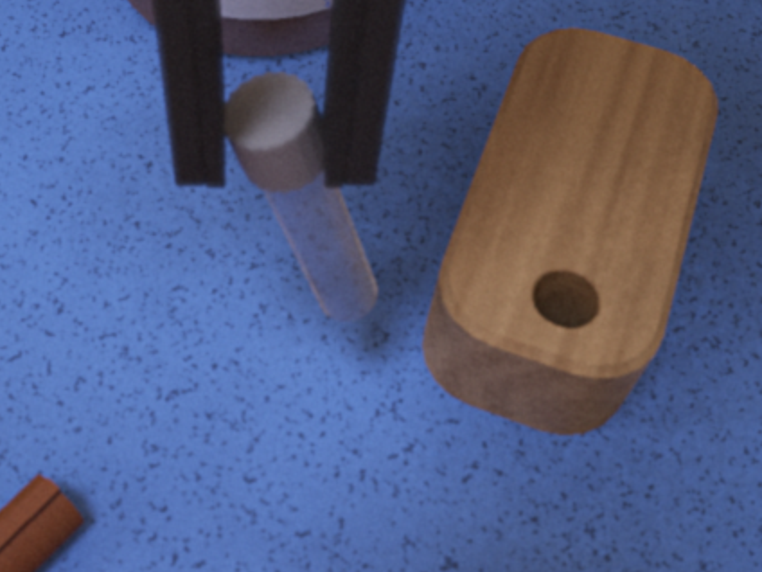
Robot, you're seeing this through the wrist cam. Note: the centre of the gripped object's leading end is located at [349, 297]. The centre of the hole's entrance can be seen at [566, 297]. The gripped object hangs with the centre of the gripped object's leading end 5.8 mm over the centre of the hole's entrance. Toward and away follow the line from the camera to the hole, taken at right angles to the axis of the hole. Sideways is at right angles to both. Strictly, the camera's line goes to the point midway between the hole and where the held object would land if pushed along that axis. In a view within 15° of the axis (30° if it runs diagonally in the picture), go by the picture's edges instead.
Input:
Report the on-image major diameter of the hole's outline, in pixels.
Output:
69 px
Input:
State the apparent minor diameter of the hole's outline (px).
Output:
56 px
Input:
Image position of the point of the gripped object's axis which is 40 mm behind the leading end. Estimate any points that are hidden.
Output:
[278, 137]
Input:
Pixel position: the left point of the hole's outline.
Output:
[533, 288]
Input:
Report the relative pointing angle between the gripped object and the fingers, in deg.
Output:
16°
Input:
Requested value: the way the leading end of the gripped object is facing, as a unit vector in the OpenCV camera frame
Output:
[0.28, 0.49, 0.82]
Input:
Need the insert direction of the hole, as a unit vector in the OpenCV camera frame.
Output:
[0.01, 0.53, 0.85]
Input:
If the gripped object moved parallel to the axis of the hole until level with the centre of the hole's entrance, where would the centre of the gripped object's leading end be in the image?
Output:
[346, 317]
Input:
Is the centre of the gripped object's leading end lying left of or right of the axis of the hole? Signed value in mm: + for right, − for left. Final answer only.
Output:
-29.8
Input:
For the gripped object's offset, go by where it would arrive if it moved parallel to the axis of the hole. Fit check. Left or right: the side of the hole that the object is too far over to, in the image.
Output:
Left
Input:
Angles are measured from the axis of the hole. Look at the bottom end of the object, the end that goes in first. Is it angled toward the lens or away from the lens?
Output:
away
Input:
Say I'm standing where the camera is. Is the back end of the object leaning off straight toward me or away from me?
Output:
Toward
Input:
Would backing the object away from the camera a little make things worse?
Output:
No
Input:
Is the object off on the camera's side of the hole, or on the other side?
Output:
the camera's side
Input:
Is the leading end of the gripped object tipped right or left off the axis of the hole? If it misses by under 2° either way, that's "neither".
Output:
Right
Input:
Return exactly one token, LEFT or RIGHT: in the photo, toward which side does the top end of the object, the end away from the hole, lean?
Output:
LEFT
